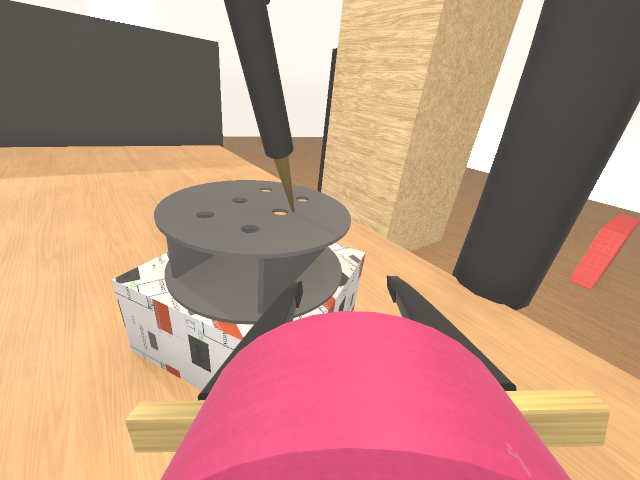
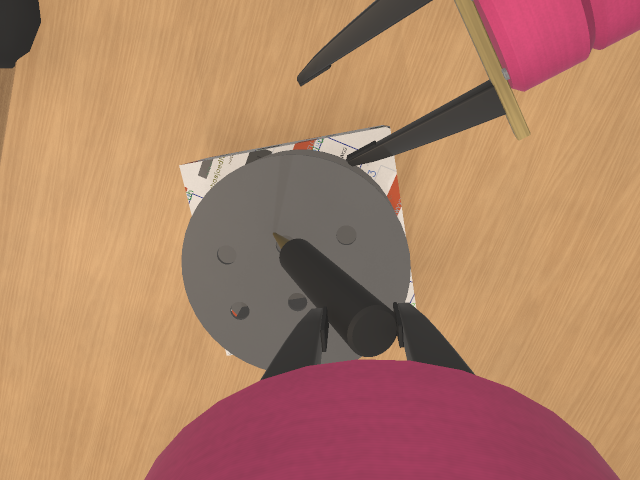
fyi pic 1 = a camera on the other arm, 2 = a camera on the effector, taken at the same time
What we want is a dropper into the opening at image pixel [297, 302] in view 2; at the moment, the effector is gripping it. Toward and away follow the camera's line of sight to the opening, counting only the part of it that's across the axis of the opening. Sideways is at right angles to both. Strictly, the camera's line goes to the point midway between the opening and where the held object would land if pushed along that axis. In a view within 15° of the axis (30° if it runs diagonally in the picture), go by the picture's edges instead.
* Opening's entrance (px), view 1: [239, 200]
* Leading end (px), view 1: [293, 211]
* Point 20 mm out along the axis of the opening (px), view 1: [239, 168]
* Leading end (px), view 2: [274, 233]
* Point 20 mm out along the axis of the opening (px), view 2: [292, 318]
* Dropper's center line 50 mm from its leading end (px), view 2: [304, 263]
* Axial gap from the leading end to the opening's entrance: 0.5 mm
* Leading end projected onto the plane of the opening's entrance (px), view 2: [274, 233]
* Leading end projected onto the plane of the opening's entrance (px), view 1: [293, 212]

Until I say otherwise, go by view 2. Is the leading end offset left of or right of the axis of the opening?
Left

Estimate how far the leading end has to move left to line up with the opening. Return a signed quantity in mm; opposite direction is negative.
-23.3

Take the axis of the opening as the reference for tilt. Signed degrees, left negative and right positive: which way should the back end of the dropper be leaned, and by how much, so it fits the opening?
-20°

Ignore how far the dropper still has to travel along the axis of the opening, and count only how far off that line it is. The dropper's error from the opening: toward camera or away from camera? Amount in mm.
Toward camera, 27.8 mm.
